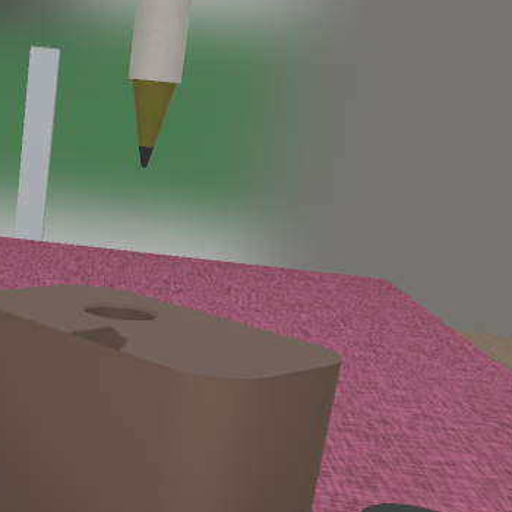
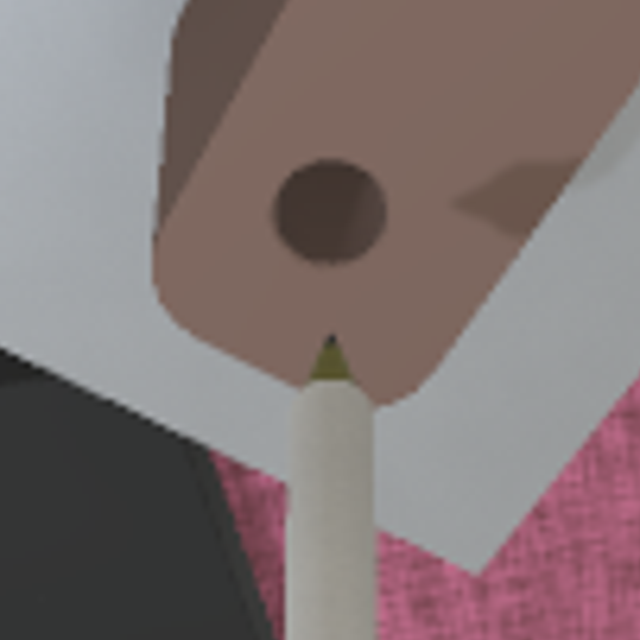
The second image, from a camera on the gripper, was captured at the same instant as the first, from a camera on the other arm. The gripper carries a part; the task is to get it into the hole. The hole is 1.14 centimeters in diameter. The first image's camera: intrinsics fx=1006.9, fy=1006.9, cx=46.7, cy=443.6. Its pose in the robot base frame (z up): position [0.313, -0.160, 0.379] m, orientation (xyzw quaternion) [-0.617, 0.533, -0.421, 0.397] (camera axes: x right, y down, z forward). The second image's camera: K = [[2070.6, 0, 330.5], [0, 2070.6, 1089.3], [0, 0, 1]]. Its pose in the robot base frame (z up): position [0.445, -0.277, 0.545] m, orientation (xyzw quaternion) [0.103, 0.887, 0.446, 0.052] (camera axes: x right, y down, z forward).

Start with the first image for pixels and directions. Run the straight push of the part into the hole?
Yes. It's lined up and straight, so guide it straight in.
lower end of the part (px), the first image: [143, 167]
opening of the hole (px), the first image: [120, 311]
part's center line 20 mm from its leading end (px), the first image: [161, 25]
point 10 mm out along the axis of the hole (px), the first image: [128, 248]
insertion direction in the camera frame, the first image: [-0.10, 0.94, 0.33]
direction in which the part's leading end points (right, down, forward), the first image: [-0.10, 0.94, 0.33]
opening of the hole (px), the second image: [330, 216]
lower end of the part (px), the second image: [331, 337]
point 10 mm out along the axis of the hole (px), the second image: [330, 272]
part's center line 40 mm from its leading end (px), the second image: [331, 615]
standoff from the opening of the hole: 22 mm
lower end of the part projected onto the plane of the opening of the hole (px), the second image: [331, 208]
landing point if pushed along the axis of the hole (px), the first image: [125, 312]
